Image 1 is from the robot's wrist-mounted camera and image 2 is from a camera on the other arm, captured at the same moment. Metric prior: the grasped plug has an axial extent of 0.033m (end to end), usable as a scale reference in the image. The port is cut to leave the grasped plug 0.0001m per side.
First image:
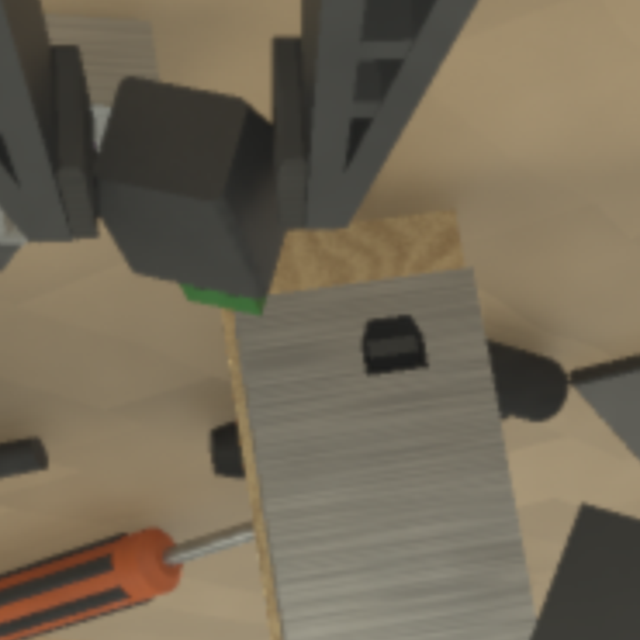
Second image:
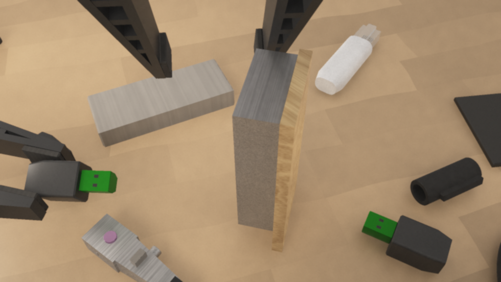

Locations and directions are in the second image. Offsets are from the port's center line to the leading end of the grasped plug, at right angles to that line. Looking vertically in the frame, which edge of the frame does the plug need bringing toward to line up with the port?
The top edge
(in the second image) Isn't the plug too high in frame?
No
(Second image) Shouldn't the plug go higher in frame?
Yes
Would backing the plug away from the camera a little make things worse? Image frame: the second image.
No
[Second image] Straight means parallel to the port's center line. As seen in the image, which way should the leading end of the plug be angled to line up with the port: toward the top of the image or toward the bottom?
bottom
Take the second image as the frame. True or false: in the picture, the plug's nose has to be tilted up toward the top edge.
False
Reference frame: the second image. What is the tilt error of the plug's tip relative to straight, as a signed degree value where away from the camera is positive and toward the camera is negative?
+2°
